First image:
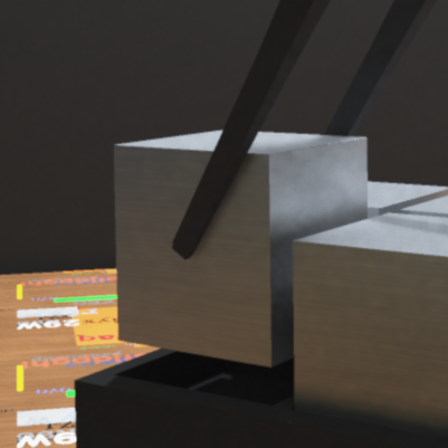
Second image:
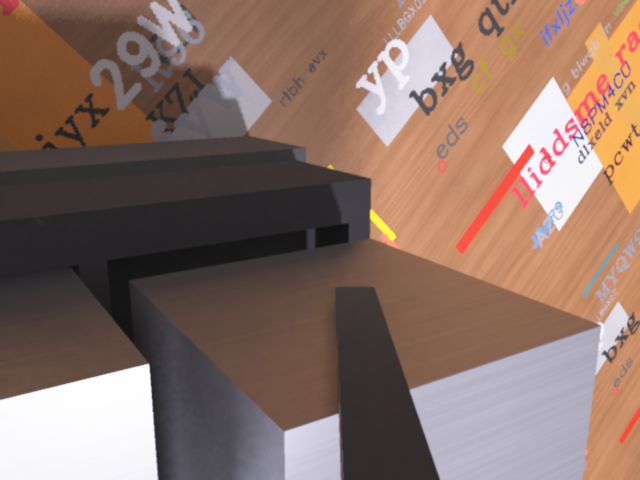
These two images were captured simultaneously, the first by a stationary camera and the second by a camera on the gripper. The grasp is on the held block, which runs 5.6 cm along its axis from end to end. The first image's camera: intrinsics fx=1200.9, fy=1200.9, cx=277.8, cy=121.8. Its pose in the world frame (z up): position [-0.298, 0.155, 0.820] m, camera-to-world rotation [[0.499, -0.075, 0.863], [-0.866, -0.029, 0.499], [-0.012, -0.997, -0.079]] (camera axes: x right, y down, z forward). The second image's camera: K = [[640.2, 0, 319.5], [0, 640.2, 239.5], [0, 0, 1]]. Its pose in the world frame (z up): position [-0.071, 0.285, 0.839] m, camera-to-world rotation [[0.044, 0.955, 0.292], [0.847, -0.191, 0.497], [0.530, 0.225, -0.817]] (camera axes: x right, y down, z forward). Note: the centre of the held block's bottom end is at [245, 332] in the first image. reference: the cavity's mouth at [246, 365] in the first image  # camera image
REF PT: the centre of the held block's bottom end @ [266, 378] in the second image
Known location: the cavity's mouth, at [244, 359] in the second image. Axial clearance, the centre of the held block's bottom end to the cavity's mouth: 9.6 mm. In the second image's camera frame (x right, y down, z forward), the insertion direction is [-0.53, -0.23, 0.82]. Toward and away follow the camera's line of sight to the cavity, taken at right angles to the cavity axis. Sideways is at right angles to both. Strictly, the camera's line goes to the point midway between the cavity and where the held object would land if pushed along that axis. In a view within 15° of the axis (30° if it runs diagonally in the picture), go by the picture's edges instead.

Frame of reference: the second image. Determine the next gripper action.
It's lined up and straight, so guide it straight in.
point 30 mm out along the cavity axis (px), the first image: [244, 263]
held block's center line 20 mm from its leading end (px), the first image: [244, 264]
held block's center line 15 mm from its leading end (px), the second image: [302, 411]
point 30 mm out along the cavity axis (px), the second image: [317, 422]
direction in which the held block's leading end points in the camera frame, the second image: [-0.53, -0.23, 0.82]
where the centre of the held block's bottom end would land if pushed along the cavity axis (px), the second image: [245, 360]
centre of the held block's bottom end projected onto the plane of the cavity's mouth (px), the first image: [246, 364]
